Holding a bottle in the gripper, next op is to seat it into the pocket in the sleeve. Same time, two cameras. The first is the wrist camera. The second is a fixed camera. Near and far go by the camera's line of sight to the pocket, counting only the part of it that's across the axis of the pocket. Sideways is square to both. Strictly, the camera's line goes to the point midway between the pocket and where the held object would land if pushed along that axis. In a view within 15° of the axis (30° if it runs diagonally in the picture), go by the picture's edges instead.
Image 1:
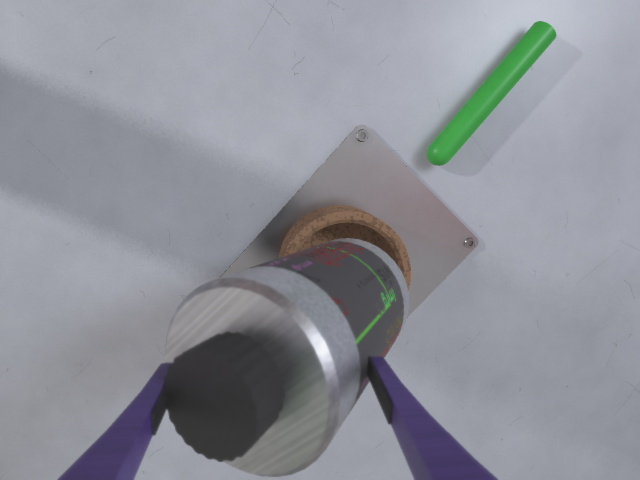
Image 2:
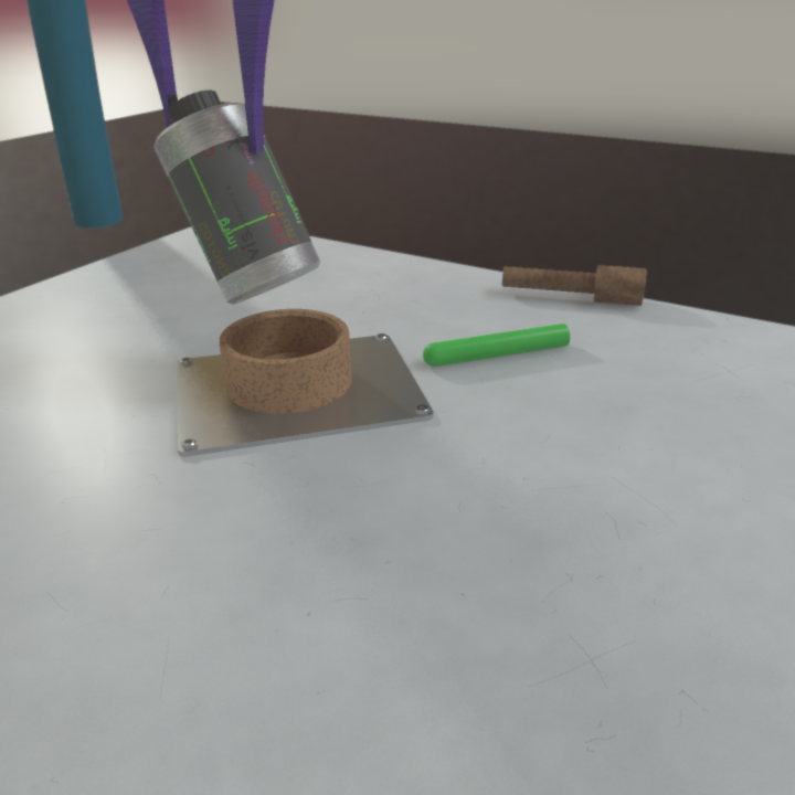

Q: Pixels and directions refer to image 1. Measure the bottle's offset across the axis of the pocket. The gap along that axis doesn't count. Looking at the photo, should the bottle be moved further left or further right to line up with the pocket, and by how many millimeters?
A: Further right, 2.3 mm
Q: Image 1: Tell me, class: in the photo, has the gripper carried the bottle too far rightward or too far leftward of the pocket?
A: It has carried it too far leftward.
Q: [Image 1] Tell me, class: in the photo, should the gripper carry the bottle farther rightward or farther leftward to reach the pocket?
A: It should carry it farther rightward.
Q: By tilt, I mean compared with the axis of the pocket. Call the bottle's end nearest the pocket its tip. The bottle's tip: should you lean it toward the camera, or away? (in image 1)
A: toward
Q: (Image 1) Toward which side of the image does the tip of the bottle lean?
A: Right
